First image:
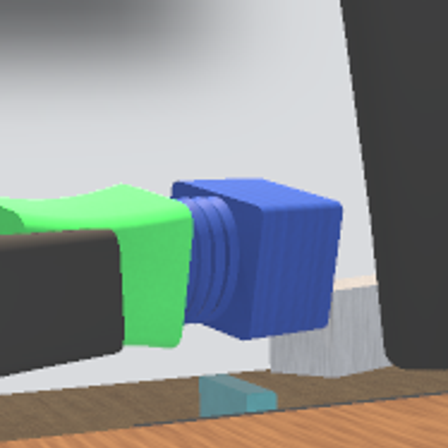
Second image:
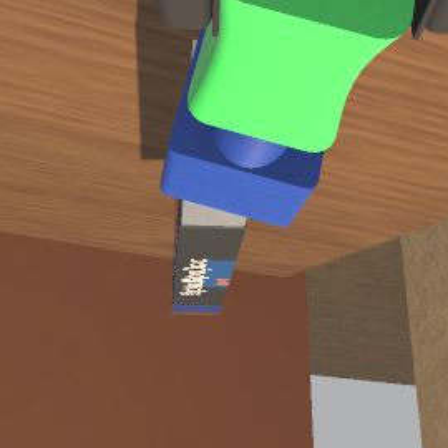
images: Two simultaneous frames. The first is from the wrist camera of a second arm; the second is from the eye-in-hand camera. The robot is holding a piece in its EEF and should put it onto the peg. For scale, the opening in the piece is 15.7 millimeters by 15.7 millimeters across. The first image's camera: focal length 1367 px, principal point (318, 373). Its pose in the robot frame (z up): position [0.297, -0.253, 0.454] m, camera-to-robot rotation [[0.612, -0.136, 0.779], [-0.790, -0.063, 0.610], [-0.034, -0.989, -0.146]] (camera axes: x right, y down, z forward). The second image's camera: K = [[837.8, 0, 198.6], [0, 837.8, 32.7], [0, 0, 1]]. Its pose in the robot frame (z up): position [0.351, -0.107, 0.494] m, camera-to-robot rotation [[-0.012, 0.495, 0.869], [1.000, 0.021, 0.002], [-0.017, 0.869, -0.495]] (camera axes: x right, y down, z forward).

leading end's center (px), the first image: (290, 252)
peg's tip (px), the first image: (300, 332)
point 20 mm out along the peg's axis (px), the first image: (223, 345)
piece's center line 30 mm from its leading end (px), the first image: (160, 264)
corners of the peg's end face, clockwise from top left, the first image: (267, 288), (332, 290), (335, 377), (270, 372)
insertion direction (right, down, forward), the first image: [0.64, -0.13, 0.76]
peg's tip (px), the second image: (234, 78)
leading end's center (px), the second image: (238, 149)
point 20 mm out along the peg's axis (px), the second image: (244, 22)
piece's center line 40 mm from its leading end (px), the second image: (284, 36)
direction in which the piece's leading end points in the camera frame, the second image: [-0.11, 0.49, 0.86]
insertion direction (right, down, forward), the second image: [-0.04, 0.49, 0.87]
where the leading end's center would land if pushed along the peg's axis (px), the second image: (237, 152)
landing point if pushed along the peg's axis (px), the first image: (295, 251)

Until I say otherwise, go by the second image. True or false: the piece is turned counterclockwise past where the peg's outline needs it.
False

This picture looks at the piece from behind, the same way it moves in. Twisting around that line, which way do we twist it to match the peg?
Counterclockwise.

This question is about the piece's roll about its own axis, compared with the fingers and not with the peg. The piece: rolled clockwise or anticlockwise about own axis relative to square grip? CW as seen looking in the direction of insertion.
clockwise

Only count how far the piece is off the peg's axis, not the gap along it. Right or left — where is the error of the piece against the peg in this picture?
Right

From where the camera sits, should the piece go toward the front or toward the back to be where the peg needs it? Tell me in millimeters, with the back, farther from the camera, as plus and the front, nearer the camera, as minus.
+14 mm

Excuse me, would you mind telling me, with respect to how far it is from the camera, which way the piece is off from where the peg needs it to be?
Too near the camera

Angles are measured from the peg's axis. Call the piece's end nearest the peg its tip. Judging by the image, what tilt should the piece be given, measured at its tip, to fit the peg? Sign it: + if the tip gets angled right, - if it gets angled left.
4°

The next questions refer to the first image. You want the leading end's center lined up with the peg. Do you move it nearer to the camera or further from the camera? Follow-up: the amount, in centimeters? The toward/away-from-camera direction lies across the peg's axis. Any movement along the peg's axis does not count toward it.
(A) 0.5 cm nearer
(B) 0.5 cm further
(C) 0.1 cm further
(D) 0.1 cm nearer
C

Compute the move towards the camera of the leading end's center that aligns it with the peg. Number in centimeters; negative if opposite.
-0.1

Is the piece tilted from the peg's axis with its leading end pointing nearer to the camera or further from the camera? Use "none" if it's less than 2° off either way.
nearer

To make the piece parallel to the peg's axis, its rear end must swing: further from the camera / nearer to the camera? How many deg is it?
nearer, 4°

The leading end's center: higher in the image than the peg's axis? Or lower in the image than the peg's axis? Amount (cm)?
higher, 1.4 cm

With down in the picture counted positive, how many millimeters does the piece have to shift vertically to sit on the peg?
14 mm
